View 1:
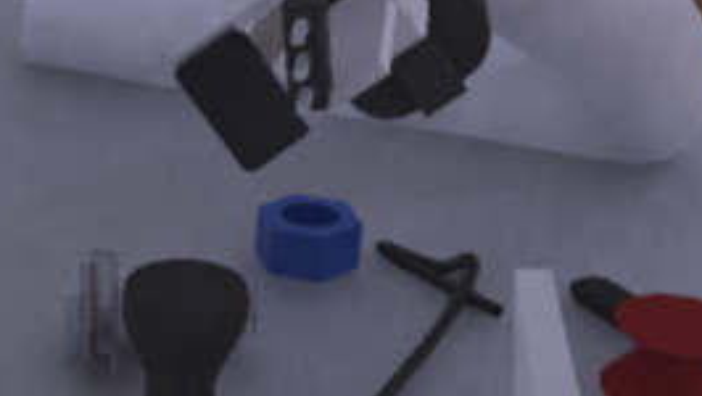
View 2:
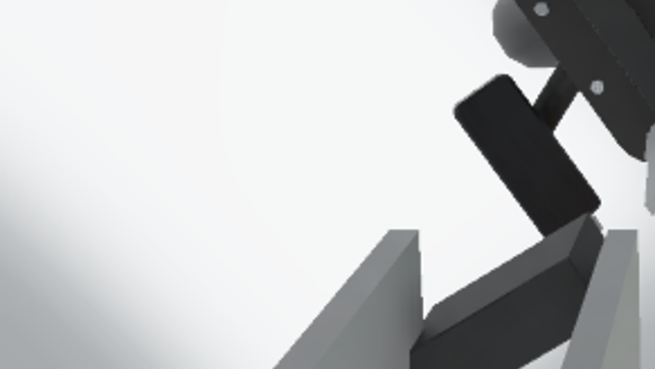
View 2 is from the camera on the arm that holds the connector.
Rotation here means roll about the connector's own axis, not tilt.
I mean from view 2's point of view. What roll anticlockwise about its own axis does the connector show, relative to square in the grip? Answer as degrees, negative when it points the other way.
32
